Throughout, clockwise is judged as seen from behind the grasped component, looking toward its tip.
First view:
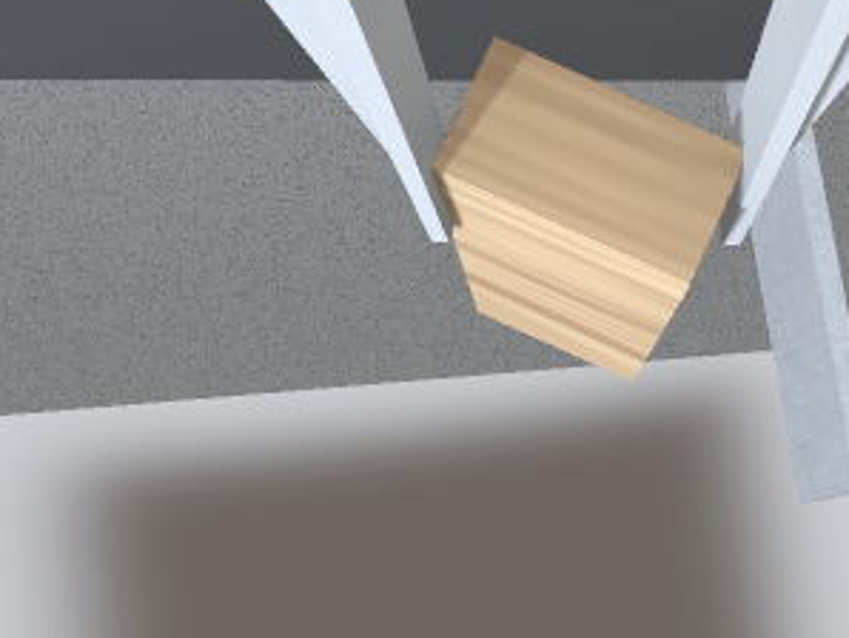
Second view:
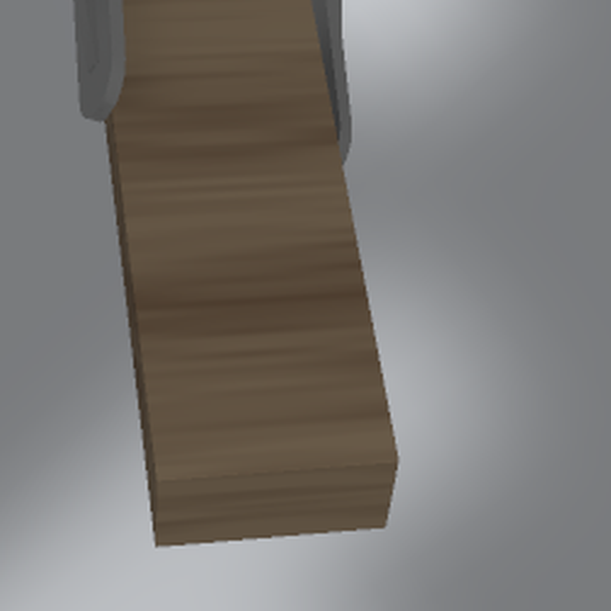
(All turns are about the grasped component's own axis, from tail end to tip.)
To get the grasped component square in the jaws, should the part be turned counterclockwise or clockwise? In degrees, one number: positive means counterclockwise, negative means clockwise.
24

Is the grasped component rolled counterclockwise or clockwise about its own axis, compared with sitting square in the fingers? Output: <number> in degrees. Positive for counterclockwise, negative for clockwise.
-24
